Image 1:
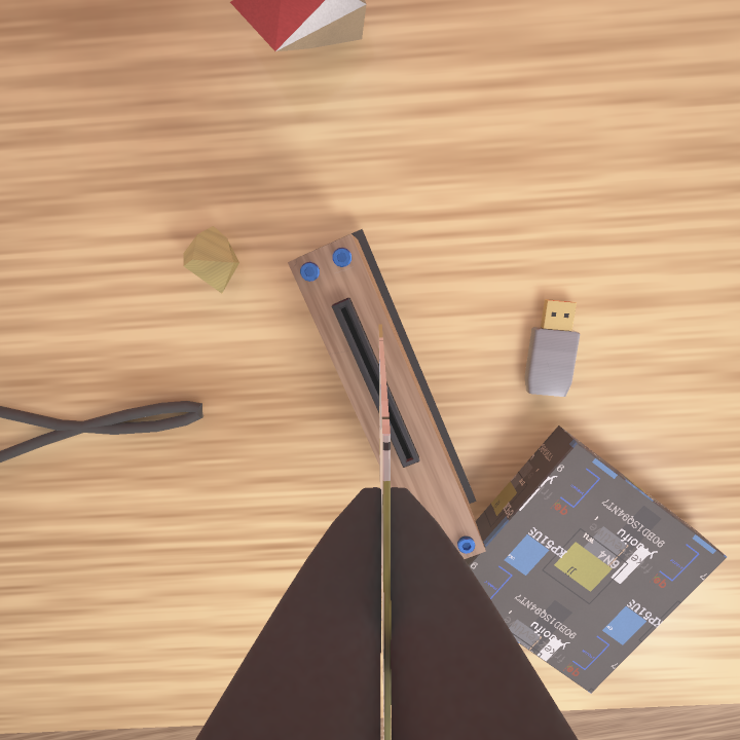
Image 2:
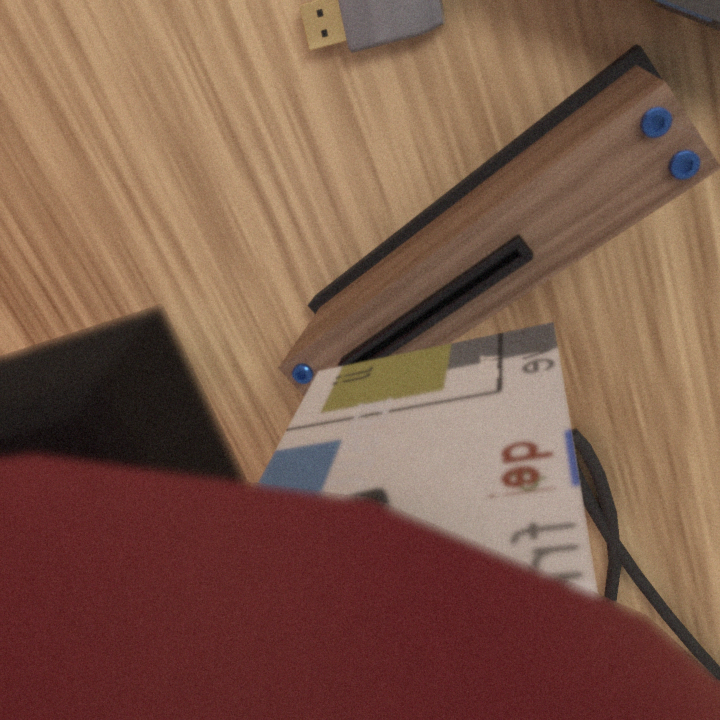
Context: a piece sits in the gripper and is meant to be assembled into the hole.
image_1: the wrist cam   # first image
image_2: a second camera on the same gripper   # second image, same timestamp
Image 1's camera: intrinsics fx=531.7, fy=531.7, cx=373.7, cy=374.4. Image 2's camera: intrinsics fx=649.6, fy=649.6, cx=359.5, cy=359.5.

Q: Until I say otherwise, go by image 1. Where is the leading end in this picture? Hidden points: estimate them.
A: (381, 418)
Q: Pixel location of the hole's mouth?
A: (376, 386)
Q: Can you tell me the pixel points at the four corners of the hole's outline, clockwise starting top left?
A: (341, 311), (346, 309), (410, 456), (406, 458)
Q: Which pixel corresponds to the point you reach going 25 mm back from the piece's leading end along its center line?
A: (382, 451)
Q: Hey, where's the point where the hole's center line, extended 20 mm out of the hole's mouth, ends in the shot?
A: (376, 401)
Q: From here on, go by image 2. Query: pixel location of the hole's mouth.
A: (427, 316)
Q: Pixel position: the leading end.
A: (429, 349)
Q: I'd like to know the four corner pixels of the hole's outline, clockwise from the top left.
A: (350, 365), (513, 253), (517, 258), (354, 370)
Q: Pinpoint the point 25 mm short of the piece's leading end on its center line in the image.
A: (416, 407)
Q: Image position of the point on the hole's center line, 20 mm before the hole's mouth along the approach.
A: (416, 351)
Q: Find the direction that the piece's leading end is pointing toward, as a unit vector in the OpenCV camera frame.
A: [0.20, -0.45, 0.87]
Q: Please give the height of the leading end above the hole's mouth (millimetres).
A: 23.1
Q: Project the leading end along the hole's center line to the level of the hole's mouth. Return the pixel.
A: (441, 307)
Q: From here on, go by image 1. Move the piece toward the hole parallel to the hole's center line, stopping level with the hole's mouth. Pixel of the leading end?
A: (381, 398)
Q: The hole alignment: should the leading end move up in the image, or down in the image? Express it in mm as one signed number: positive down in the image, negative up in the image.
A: -4.1
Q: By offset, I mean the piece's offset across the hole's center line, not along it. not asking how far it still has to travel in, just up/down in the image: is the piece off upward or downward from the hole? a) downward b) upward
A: a
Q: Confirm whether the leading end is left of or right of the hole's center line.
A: Right
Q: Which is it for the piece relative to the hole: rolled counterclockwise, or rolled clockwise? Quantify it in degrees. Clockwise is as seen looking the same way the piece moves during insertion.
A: 22.7 degrees clockwise
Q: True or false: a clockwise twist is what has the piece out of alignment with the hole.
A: True
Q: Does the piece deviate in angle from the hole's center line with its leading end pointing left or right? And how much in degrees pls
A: 0.8 degrees left
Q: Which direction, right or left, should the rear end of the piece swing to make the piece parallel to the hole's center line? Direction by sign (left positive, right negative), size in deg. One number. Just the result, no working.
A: 0.8
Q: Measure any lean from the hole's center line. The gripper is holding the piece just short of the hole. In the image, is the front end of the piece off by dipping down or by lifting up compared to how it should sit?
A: up
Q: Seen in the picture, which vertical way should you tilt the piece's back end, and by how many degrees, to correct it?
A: Up, 2.0°
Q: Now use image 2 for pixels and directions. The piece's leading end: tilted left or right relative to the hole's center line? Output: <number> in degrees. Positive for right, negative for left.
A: -1.3
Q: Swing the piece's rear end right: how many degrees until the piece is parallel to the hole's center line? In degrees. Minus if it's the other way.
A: -1.3
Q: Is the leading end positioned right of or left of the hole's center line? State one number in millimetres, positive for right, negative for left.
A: 2.8
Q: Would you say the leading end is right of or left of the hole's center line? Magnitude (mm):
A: 2.8 mm right
